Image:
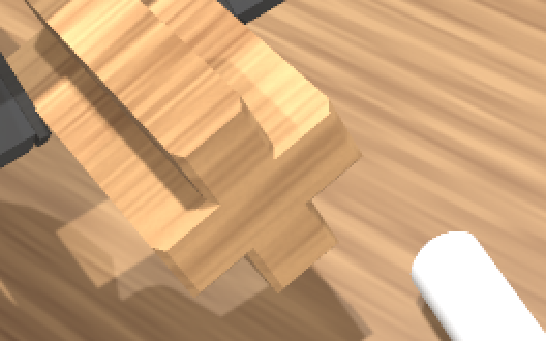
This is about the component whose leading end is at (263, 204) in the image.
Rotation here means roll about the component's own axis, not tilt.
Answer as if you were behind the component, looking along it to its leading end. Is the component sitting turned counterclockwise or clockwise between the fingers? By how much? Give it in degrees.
clockwise, 11°
